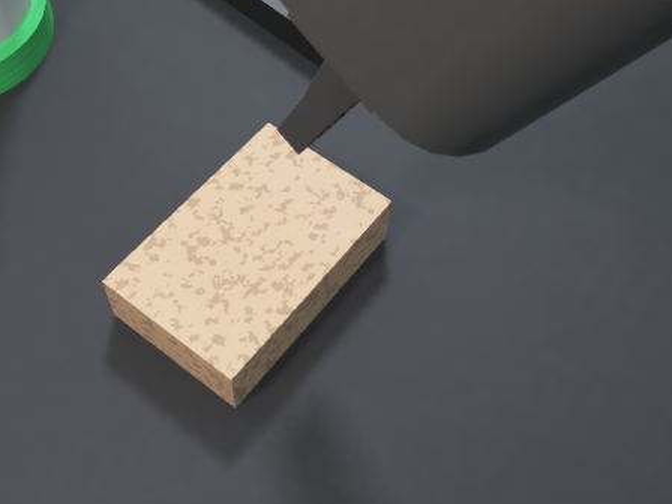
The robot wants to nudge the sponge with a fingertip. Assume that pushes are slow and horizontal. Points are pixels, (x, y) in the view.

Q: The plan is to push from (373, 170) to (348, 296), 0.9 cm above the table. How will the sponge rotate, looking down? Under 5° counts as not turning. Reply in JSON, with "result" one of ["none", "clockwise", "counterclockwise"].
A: {"result": "clockwise"}
